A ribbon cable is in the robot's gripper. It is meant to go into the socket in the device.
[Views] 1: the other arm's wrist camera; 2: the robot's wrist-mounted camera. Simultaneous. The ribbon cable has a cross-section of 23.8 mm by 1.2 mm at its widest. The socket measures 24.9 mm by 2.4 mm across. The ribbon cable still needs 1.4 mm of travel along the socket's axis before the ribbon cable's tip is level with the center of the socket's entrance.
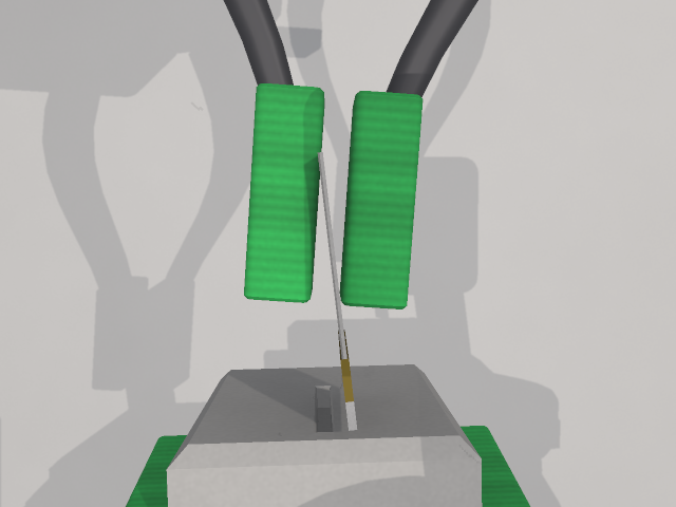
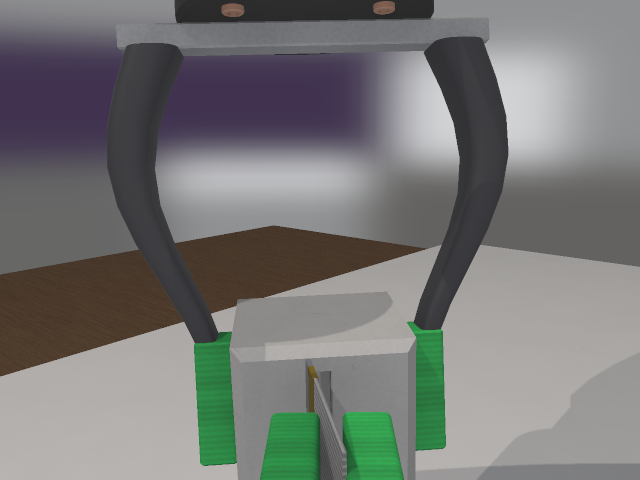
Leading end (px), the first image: (350, 405)
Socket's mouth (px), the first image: (323, 406)
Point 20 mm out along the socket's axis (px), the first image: (320, 284)
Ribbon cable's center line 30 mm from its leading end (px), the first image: (327, 214)
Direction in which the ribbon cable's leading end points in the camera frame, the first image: [0.12, 0.99, 0.06]
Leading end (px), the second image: (308, 407)
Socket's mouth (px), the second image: (327, 422)
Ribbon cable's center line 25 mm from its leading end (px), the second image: (329, 471)
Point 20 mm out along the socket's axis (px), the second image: (336, 472)
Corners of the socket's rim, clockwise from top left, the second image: (320, 372), (330, 372), (333, 470), (323, 471)
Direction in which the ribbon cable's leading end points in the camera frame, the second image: [-0.18, -0.22, 0.96]
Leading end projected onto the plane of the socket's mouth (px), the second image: (308, 405)
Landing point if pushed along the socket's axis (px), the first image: (350, 414)
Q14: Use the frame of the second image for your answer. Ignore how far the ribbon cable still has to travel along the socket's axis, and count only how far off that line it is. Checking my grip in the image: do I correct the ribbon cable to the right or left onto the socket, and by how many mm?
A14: Right, 3.6 mm
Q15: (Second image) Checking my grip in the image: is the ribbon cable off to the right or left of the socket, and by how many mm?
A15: Left, 3.6 mm
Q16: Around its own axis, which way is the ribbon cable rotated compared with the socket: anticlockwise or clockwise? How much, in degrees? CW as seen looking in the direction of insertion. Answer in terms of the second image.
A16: Clockwise, 1°
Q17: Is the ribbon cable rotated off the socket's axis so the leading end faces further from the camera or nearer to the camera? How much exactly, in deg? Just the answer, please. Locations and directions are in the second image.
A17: Nearer, 1°
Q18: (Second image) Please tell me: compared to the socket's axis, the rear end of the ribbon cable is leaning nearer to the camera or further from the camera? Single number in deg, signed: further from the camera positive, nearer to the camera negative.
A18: 1
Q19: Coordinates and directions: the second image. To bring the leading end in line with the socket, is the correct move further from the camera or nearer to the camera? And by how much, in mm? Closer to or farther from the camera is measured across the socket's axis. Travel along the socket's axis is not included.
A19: Further, 5.2 mm
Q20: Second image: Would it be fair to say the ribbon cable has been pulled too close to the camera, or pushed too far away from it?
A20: pulled
